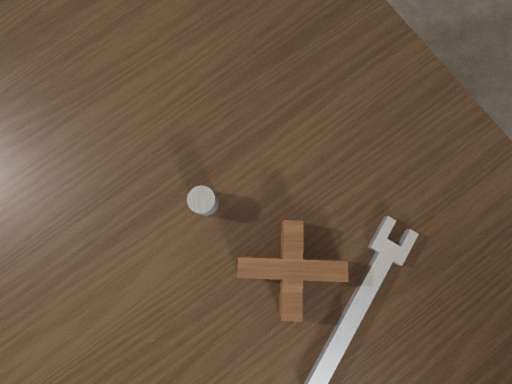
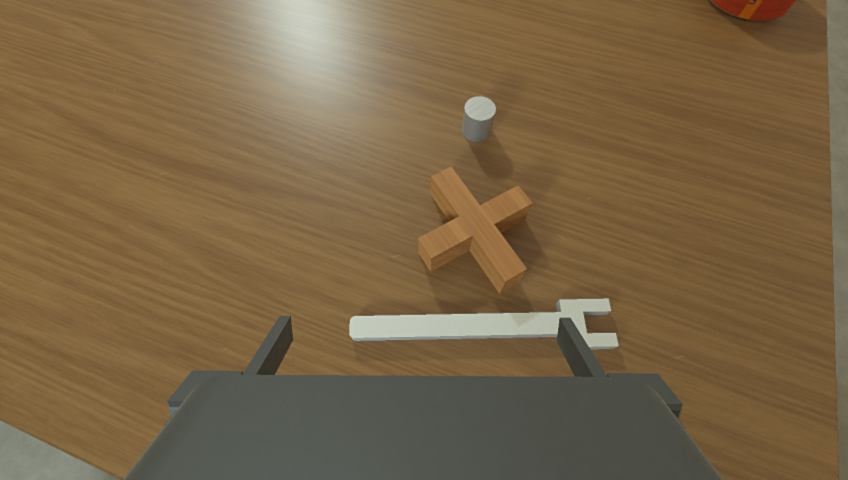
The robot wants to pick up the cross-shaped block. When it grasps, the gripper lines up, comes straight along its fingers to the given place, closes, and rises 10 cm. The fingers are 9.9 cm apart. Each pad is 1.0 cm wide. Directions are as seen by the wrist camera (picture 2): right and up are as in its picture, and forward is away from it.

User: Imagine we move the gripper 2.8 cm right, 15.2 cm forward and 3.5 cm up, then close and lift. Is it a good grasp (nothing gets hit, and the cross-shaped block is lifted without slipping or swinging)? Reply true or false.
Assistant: true

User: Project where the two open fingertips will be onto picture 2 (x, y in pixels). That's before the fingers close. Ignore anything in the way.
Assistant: (394, 235) and (531, 236)

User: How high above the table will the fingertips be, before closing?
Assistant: 1.2 cm
